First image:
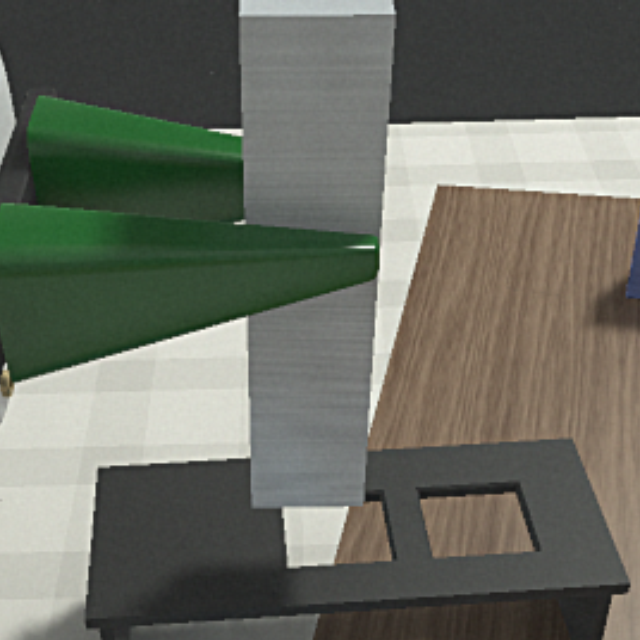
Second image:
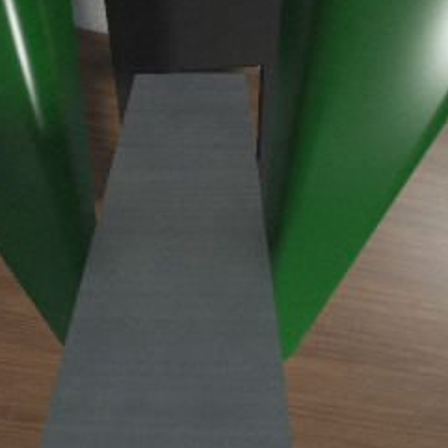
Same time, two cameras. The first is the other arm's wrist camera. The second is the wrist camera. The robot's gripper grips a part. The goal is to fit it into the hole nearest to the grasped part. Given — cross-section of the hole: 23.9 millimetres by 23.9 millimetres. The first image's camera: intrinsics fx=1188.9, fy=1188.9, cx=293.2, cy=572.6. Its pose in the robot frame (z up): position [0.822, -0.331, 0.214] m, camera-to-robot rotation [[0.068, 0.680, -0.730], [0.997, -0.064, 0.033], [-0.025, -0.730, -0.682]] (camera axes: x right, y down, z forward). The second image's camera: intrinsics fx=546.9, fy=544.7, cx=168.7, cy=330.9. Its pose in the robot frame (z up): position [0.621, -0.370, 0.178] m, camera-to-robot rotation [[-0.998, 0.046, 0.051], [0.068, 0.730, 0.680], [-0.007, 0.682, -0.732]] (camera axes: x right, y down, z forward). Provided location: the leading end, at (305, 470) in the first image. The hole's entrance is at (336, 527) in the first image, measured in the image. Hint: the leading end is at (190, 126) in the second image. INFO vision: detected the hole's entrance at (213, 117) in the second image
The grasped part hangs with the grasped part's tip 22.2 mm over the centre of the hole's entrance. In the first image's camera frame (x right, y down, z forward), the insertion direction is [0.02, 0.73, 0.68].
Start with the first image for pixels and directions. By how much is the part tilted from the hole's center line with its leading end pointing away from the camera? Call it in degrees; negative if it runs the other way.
2.6

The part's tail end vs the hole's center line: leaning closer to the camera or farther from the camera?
Closer

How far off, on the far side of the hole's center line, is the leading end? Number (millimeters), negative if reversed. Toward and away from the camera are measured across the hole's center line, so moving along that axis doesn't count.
-7.0

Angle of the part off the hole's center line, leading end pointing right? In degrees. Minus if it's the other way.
-1.8
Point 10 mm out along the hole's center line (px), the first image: (336, 493)
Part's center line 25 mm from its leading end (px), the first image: (307, 375)
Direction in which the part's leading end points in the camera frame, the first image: [-0.01, 0.70, 0.72]
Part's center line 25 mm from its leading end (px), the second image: (186, 182)
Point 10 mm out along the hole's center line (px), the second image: (216, 133)
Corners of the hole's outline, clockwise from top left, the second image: (165, 73), (261, 66), (257, 157), (171, 162)
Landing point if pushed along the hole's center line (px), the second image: (188, 91)
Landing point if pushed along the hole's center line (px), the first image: (307, 547)
